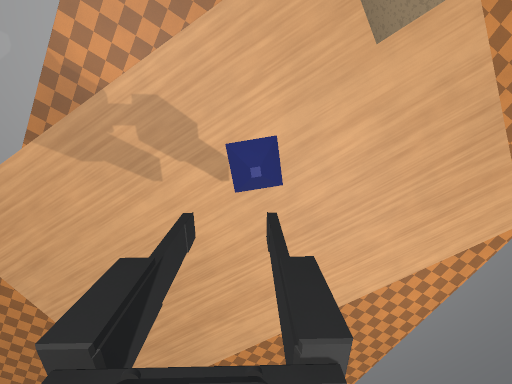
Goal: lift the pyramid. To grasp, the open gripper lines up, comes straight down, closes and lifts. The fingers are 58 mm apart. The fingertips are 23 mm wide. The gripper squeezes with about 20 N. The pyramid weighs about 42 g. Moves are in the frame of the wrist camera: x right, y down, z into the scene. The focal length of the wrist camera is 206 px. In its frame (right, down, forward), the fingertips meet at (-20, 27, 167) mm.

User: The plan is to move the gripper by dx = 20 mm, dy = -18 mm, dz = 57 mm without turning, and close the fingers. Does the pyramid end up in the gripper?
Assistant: No
